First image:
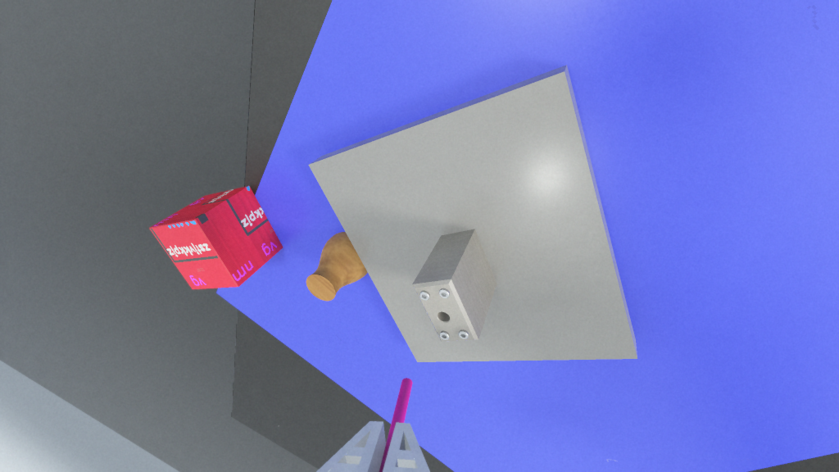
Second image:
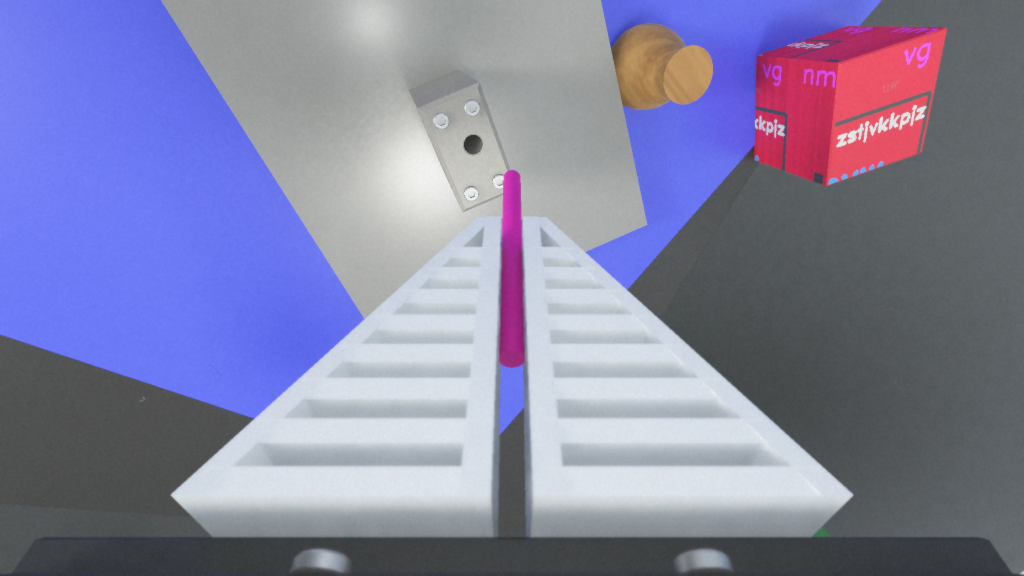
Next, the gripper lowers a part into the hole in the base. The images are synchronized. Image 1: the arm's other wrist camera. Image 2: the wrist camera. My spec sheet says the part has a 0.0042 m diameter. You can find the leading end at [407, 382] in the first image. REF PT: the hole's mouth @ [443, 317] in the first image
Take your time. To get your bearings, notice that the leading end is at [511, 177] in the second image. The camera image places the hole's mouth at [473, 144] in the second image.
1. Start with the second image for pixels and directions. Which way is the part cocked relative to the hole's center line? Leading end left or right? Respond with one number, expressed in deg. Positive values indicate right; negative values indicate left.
14

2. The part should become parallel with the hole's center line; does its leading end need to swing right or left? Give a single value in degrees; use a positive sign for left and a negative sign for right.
14

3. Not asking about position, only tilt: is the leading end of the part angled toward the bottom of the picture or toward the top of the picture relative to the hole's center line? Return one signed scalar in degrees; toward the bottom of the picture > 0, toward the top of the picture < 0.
-13

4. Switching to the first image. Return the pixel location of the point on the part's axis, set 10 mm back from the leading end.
[402, 401]

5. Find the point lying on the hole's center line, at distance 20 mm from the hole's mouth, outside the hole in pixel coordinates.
[428, 350]

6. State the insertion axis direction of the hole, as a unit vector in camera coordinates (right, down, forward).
[0.35, -0.52, 0.78]

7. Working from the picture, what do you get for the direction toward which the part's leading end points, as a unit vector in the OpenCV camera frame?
[0.13, -0.34, 0.93]

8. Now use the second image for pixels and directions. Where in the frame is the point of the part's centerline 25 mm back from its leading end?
[511, 238]

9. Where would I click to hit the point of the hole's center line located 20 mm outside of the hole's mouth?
[486, 161]

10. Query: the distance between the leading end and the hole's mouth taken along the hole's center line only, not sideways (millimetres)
37

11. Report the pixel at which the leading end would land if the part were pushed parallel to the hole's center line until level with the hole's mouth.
[482, 144]

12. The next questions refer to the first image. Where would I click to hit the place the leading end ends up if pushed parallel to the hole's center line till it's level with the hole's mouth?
[437, 316]
